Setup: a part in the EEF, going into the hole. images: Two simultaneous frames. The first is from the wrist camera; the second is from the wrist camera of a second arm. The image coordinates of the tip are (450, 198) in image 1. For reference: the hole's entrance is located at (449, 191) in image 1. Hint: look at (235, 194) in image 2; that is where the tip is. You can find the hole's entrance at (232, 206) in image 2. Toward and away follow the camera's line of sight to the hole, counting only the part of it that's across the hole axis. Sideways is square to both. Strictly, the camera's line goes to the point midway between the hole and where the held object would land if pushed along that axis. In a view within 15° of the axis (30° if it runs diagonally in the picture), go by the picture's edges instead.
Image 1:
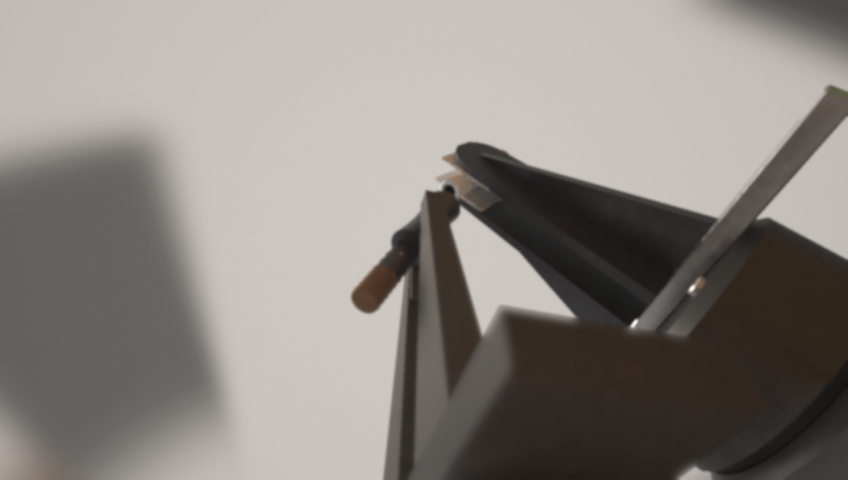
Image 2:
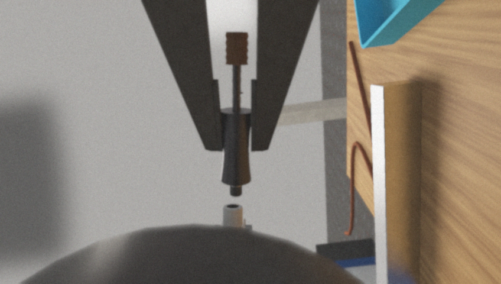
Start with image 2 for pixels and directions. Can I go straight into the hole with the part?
No. Tilt the part's back end 12.0° farther from the camera, pivoting on its tip. Move the part 1 mm left and 4 mm farther from the camera. Then push it straight in.
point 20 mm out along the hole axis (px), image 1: (412, 213)
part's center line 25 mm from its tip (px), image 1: (417, 238)
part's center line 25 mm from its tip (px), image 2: (236, 124)
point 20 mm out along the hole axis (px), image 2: (232, 151)
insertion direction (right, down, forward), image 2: [0.00, 0.99, 0.10]
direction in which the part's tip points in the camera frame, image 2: [-0.02, 0.95, 0.31]
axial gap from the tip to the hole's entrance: 5 mm
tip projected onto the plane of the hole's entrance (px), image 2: (235, 209)
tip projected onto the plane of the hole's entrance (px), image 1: (459, 193)
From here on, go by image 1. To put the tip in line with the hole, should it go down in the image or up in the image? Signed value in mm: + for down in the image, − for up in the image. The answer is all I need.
-2
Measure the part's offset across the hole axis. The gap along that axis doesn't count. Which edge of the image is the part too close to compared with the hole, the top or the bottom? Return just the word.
bottom
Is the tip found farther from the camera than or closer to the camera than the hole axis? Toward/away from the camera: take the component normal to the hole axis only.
closer
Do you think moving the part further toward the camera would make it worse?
Yes
